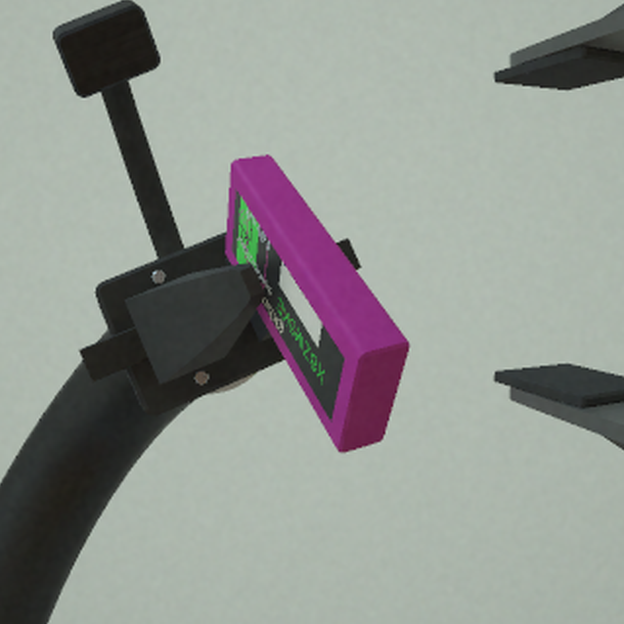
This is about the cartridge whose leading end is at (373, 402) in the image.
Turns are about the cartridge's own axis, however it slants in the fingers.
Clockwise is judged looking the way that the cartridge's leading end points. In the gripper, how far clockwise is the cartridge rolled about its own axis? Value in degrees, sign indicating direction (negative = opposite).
-12.8
